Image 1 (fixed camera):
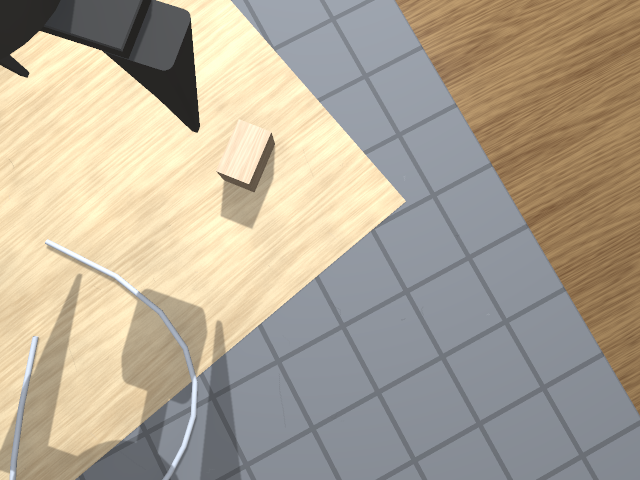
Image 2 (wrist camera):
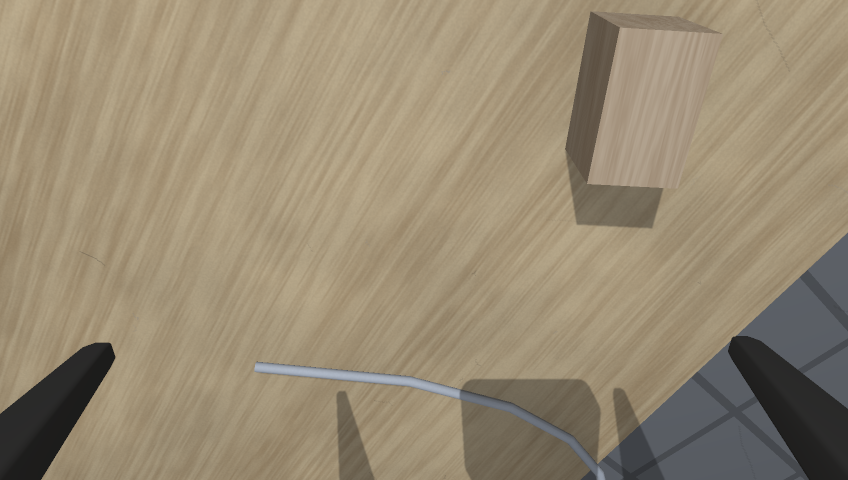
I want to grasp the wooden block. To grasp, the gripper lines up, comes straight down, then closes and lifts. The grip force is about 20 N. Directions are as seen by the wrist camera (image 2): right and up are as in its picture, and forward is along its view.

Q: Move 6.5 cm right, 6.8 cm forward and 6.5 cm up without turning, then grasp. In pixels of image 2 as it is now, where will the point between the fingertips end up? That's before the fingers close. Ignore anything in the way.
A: (654, 71)

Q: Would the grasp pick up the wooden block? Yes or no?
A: Yes
